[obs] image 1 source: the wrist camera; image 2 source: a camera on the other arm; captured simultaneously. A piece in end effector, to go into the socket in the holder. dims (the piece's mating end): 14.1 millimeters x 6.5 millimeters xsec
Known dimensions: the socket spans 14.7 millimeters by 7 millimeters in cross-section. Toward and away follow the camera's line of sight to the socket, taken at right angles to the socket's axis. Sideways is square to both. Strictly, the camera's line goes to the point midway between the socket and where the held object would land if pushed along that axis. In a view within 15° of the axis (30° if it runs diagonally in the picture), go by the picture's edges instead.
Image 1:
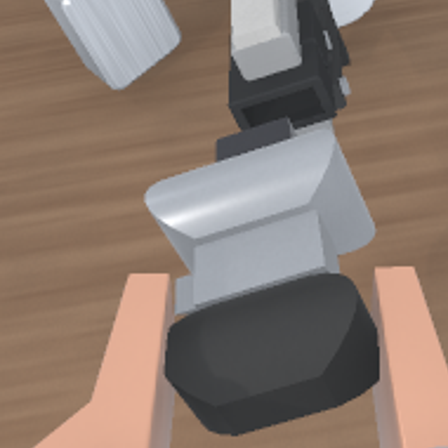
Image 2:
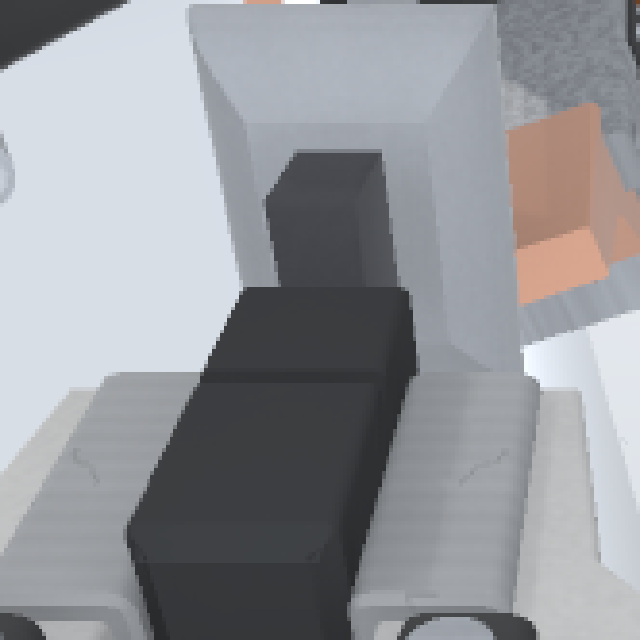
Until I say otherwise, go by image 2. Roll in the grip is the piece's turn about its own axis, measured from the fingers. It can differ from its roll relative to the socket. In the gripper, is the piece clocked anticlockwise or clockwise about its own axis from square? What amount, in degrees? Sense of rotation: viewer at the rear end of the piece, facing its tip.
anticlockwise, 19 degrees
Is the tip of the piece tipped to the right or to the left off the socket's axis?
left
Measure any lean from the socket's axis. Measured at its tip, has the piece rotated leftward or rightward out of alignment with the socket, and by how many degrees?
Leftward, 3°
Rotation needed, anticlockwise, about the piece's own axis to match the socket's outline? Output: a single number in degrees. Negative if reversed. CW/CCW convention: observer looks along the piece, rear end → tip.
1
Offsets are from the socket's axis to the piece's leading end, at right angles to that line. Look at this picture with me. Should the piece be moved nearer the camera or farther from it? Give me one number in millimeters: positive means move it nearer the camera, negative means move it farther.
-3 mm
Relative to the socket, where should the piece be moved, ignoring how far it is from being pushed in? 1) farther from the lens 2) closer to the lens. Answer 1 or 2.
1
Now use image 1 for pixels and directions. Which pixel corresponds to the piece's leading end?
[258, 139]
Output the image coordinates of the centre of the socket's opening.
[282, 112]
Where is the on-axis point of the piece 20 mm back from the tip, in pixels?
[264, 231]
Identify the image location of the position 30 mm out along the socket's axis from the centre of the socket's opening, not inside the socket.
[290, 244]
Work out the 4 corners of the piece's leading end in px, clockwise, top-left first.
[218, 138], [286, 116], [297, 139], [230, 161]
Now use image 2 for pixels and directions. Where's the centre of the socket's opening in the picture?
[344, 402]
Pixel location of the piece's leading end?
[322, 294]
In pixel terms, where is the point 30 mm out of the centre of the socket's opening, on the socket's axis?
[406, 213]
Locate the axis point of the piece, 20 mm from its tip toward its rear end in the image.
[377, 185]
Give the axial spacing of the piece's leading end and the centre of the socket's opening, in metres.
0.008 m
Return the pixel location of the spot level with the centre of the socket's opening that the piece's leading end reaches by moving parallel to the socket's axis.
[301, 349]
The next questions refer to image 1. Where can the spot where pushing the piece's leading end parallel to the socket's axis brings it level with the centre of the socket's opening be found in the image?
[257, 109]
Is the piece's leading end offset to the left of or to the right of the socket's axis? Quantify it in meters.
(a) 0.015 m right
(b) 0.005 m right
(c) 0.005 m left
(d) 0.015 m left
c
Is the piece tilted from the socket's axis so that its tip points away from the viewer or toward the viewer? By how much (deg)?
toward, 1 degree
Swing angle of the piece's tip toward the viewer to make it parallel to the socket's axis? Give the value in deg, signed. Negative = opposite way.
-1
